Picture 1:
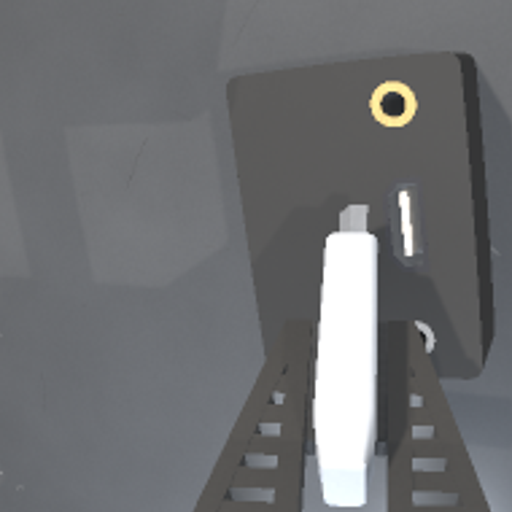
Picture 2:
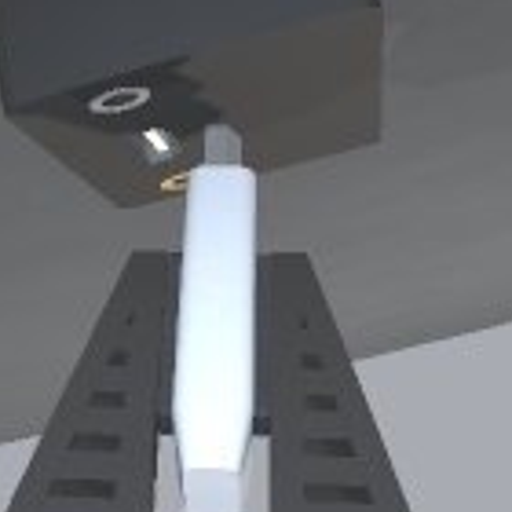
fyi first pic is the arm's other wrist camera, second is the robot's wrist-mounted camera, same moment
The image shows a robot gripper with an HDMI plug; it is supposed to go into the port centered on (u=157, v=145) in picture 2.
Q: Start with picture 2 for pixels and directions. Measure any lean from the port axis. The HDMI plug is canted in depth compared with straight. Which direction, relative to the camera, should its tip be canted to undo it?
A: Toward the camera
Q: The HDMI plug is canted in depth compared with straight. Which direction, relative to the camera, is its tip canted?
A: Away from the camera
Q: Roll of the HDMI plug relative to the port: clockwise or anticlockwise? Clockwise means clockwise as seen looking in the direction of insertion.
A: clockwise
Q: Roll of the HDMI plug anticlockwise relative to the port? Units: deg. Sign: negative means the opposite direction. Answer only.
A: -11
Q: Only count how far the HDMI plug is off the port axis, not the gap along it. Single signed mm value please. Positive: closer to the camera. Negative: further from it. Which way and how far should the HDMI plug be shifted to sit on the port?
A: -1.0
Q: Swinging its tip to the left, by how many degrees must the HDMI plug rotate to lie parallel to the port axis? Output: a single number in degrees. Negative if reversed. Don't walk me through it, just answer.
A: +12
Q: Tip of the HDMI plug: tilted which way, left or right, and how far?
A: 12° to the right
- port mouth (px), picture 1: (405, 225)
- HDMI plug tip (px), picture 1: (353, 234)
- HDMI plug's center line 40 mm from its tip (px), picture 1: (345, 435)
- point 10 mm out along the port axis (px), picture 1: (391, 238)
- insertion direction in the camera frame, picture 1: [0.28, -0.39, 0.88]
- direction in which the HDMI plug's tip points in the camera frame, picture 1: [0.03, -0.81, 0.59]
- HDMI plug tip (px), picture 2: (224, 164)
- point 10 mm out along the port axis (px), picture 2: (174, 218)
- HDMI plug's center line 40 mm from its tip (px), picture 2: (214, 434)
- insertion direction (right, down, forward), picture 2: [-0.23, -0.97, 0.11]
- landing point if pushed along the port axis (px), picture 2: (215, 129)
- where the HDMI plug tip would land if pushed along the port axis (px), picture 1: (361, 227)
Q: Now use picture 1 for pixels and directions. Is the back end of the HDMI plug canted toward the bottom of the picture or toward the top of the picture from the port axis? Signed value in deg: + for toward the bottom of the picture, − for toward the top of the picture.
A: +30
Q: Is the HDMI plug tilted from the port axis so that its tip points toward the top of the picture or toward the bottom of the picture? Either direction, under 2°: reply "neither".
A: up
